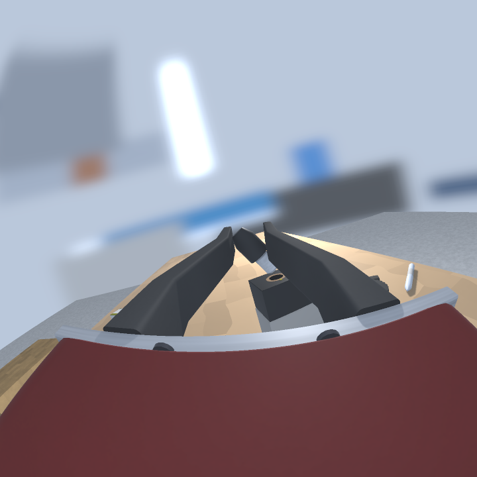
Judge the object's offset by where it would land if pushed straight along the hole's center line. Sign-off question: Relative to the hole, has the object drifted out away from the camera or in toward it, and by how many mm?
In toward the camera, 10 mm

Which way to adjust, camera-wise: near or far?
Far.

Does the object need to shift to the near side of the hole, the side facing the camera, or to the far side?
far

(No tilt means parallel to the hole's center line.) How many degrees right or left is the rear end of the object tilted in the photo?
29.8° left.

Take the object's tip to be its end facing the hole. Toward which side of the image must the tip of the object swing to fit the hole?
Left
